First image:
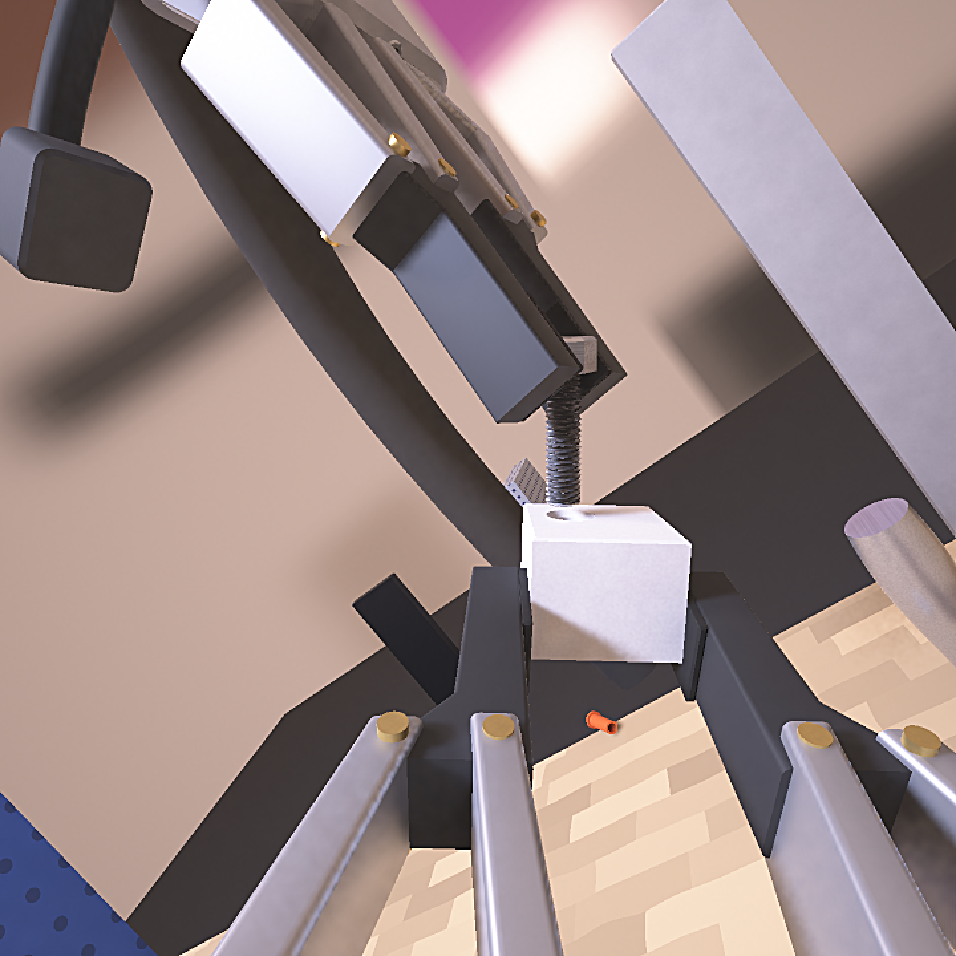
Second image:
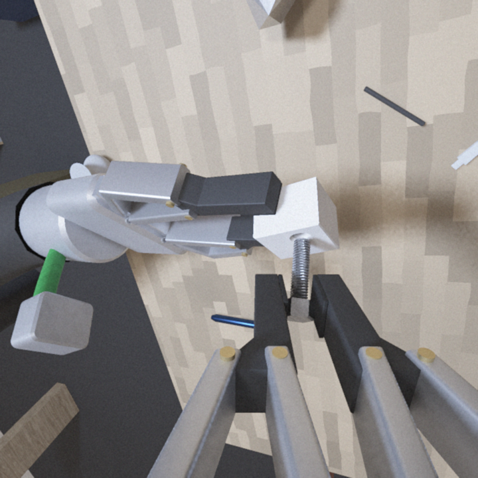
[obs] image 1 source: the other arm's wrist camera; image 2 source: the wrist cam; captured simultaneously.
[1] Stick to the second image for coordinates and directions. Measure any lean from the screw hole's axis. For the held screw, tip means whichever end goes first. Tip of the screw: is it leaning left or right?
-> Right.
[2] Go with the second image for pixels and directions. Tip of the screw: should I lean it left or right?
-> Left.
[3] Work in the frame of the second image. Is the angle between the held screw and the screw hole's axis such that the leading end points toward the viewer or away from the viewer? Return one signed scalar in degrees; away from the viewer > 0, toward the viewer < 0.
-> 1
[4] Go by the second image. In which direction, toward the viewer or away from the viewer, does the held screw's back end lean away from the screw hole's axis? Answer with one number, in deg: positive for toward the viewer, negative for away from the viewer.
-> 1
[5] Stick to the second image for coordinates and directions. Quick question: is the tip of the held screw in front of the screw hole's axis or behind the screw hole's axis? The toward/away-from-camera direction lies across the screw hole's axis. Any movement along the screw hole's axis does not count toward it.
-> in front
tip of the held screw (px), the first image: (563, 502)
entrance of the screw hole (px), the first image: (570, 515)
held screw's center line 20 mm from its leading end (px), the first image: (563, 414)
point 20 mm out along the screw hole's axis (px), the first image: (574, 426)
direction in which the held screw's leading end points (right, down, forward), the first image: [0.03, 0.97, 0.24]
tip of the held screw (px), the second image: (302, 241)
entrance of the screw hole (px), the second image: (301, 238)
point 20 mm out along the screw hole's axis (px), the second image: (302, 277)
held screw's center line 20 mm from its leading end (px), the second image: (299, 281)
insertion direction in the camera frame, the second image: [0.05, -0.90, 0.43]
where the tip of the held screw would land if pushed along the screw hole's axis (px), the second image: (302, 236)
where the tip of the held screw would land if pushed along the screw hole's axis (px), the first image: (562, 513)
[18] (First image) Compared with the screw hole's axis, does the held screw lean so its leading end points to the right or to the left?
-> right
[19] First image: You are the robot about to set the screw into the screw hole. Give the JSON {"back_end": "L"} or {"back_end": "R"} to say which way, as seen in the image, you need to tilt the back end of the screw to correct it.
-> {"back_end": "R"}
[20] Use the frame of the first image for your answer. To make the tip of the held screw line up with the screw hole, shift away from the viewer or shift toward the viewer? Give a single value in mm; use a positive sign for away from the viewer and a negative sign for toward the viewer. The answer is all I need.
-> -1.0
